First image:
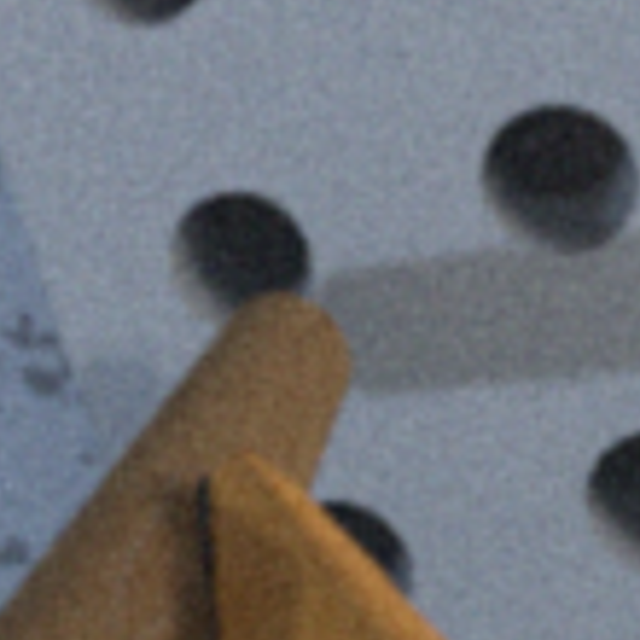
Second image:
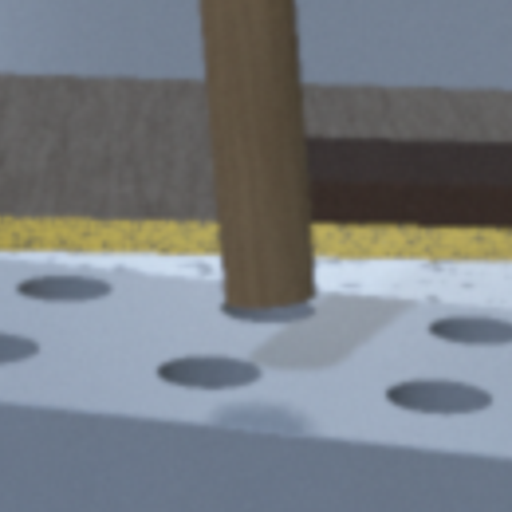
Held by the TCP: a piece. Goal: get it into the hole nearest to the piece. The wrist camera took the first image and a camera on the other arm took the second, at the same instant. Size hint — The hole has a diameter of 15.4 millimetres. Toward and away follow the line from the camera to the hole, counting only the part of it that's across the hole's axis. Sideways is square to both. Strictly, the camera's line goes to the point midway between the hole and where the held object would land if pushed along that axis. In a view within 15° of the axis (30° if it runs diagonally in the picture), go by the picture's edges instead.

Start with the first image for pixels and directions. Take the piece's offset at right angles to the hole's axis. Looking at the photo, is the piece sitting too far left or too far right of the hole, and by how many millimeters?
Too far right, 8.2 mm
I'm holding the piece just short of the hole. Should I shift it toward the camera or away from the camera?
I should shift it toward the camera.
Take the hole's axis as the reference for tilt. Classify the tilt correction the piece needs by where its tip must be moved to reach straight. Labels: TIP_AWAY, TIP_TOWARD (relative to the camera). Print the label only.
TIP_TOWARD
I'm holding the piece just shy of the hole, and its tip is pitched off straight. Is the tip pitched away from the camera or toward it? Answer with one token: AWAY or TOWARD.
AWAY
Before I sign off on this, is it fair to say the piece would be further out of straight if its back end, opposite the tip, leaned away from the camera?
No
